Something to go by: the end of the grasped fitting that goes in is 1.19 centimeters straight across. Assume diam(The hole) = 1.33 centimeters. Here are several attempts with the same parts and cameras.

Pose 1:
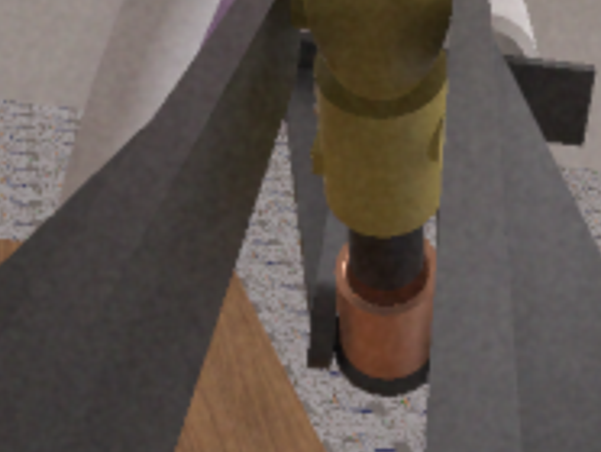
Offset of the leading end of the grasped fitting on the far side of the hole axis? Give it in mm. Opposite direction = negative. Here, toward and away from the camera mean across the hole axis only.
0.0
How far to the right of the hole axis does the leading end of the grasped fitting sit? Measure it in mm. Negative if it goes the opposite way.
0.0

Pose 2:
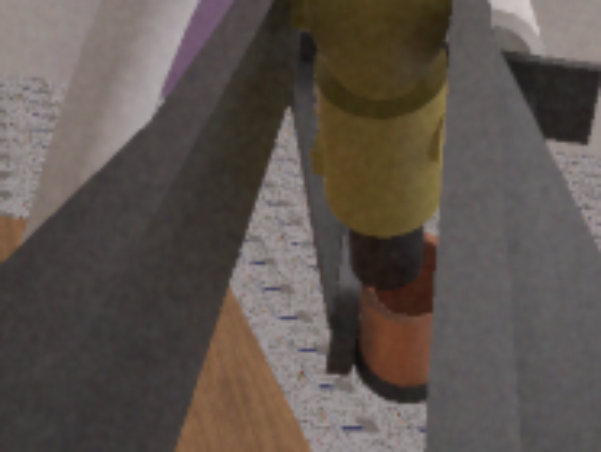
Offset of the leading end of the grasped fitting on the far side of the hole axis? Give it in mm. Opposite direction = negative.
2.0
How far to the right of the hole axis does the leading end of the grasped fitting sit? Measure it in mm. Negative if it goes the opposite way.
-4.2

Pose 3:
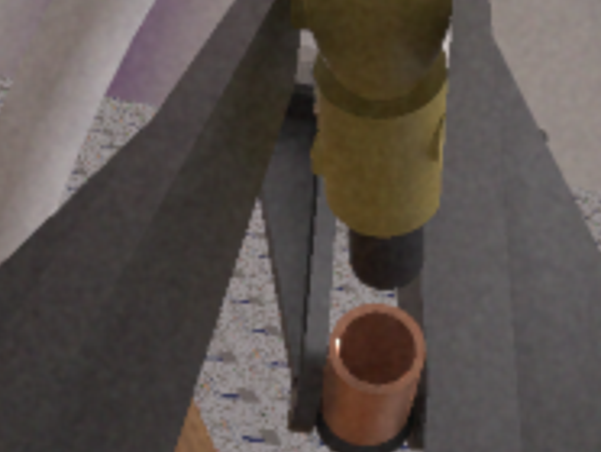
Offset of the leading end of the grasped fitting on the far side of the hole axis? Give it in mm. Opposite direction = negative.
1.8
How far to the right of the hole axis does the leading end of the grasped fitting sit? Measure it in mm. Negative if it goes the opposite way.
-1.4

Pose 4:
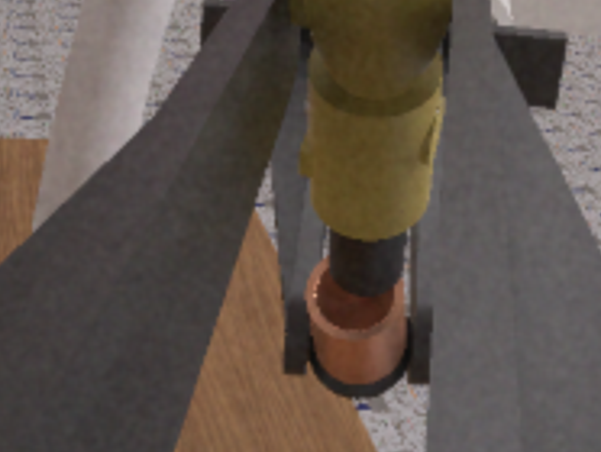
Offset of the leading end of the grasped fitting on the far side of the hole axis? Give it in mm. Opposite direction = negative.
-2.4
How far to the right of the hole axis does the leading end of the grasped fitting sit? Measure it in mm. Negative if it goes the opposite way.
2.2

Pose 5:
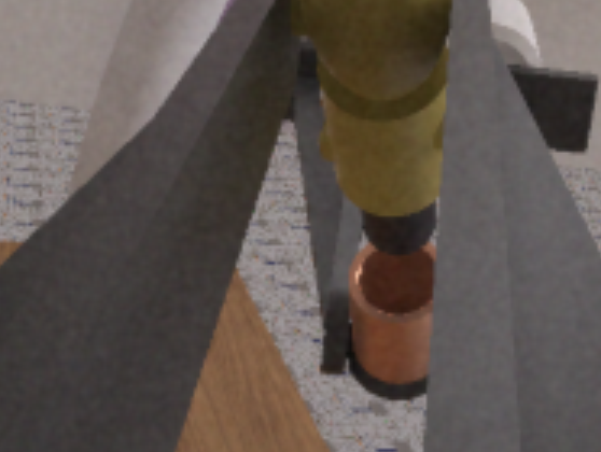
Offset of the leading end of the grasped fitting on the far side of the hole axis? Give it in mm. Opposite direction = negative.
4.1
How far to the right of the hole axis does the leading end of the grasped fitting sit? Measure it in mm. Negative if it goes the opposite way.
0.2

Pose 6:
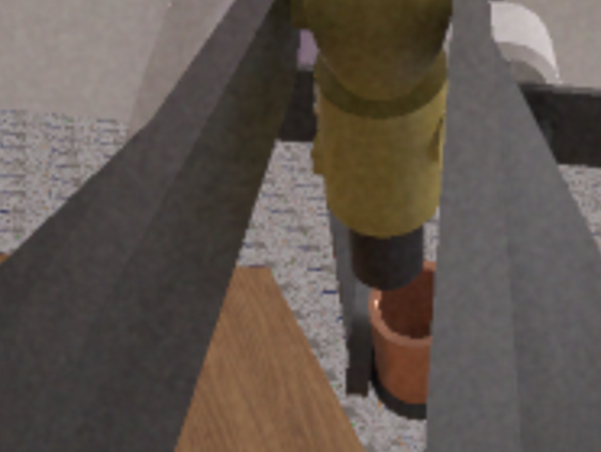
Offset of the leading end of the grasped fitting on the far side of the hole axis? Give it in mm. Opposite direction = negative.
-2.9
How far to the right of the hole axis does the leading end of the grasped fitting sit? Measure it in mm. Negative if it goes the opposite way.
-4.3

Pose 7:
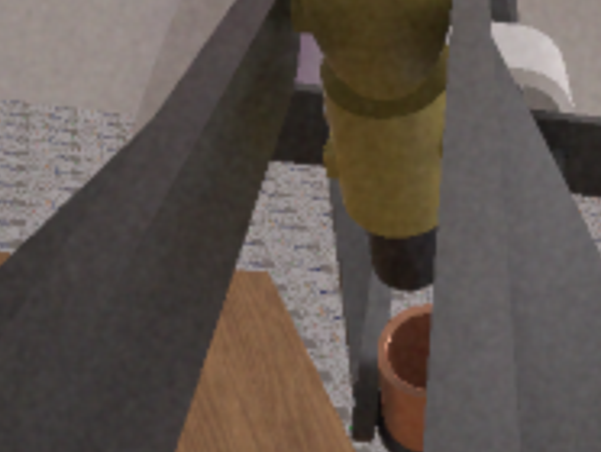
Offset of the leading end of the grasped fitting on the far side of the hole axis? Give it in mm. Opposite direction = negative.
5.2
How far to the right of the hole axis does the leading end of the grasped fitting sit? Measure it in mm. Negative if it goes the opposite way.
-2.2

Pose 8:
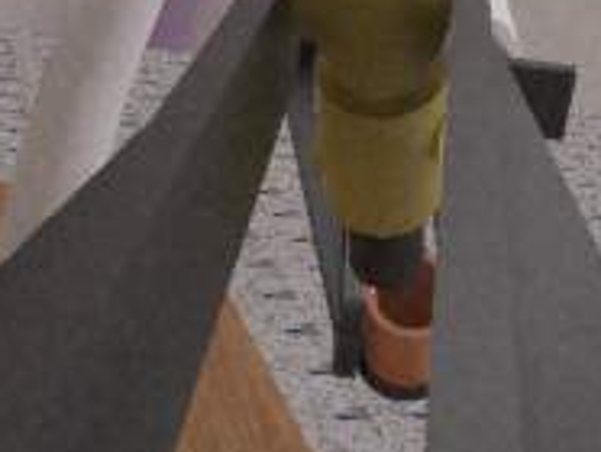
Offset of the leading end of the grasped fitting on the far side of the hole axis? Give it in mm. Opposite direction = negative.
-5.2
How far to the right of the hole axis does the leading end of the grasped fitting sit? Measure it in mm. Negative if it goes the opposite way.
-4.9
